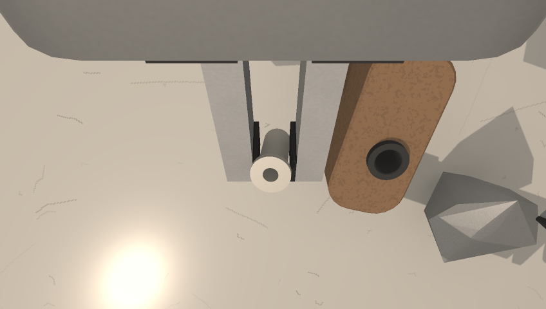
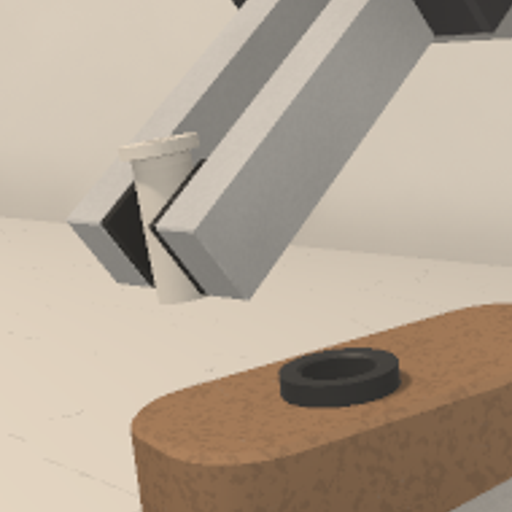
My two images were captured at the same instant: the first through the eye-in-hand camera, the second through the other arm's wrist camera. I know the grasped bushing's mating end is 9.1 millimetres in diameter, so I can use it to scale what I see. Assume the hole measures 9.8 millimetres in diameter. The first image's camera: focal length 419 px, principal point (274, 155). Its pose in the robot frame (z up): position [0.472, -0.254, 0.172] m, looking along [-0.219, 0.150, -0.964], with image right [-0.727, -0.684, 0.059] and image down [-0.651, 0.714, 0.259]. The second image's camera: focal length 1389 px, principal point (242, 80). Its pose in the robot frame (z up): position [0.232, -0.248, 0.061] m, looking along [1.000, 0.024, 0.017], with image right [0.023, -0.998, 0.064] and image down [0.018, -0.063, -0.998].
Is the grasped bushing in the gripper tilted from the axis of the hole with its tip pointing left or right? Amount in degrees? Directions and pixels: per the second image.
4° right
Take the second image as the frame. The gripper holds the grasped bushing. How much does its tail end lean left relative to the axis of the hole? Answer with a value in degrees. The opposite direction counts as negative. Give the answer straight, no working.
4
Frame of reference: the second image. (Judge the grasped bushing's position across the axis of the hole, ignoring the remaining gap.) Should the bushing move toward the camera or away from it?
toward
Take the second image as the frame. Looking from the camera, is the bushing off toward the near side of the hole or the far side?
Far side
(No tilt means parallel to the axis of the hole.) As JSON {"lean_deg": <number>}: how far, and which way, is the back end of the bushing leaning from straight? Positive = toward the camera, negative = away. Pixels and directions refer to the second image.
{"lean_deg": -4}
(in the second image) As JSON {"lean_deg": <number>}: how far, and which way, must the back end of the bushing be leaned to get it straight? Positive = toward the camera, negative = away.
{"lean_deg": 4}
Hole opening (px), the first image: (388, 162)
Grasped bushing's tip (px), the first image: (277, 140)
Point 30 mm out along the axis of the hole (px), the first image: (413, 209)
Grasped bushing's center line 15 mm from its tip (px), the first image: (273, 160)
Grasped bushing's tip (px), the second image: (188, 296)
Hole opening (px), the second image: (338, 366)
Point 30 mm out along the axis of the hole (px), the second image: (307, 129)
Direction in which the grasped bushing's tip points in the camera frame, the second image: [0.19, 0.98, 0.01]
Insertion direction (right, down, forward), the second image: [0.13, 0.99, 0.09]
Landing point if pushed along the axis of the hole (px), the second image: (190, 312)
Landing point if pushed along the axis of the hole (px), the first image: (277, 137)
